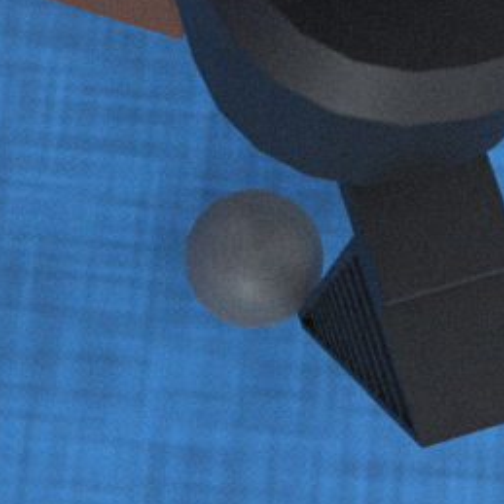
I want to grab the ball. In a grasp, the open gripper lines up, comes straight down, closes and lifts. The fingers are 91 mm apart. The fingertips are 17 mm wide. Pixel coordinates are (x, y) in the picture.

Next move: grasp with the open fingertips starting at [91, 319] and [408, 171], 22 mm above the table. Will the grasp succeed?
Yes.
